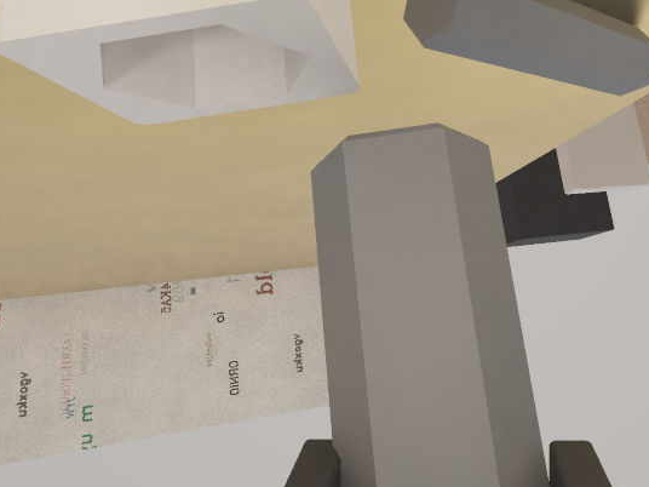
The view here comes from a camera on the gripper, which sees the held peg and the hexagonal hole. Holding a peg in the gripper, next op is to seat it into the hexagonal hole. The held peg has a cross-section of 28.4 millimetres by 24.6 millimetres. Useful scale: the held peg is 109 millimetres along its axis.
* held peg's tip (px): [399, 151]
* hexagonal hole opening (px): [206, 72]
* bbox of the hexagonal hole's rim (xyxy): [100, 26, 307, 107]
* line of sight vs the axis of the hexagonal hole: 67°
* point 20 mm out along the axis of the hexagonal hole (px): [211, 214]
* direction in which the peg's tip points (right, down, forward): [-0.14, -0.94, 0.32]
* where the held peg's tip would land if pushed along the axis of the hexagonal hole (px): [391, 86]
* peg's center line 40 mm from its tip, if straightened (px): [432, 426]

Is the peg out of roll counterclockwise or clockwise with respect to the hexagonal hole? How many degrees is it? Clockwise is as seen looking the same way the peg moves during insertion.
clockwise, 3°

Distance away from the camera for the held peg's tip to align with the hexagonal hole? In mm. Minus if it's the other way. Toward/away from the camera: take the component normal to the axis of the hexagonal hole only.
-9.9

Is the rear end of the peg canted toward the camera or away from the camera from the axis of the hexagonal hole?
toward

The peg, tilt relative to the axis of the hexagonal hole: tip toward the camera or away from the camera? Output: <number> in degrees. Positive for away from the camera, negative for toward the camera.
+2

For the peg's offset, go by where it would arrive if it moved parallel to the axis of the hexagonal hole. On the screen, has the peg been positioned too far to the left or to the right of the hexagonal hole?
It has been positioned too far to the right.

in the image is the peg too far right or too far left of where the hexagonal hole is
too far right
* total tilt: 2°
